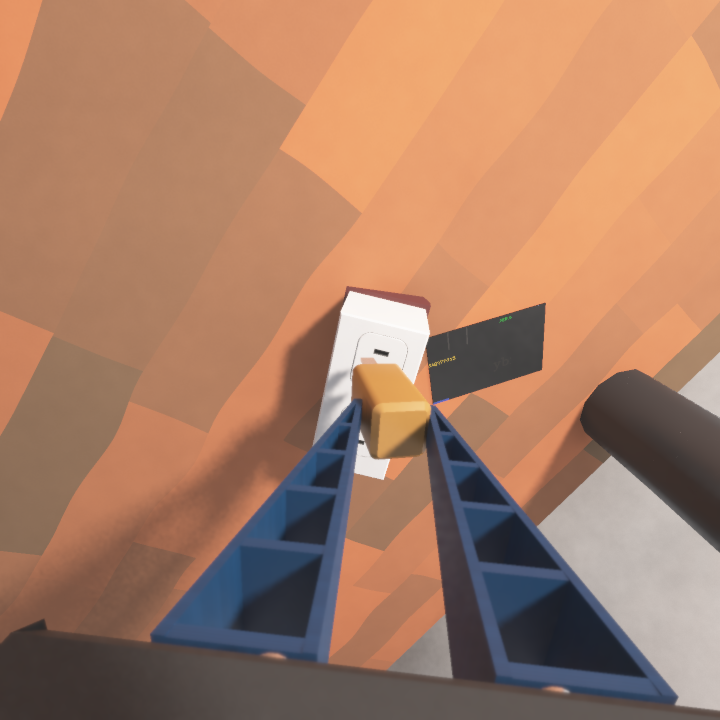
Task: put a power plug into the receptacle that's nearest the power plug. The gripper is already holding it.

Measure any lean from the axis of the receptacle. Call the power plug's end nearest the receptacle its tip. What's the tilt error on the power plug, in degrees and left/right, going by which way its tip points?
16° left

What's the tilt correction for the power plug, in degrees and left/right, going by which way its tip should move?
16° right

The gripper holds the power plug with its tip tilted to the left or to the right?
The tip is tilted to the left.

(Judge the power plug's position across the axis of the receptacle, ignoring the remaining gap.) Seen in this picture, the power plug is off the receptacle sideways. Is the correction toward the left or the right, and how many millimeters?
Toward the right, 5 mm

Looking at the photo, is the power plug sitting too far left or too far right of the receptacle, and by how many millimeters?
Too far left, 5 mm

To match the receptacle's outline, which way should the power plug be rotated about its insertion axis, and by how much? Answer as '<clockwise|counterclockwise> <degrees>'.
clockwise 9

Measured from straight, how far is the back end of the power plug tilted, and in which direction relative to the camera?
6°, toward the camera
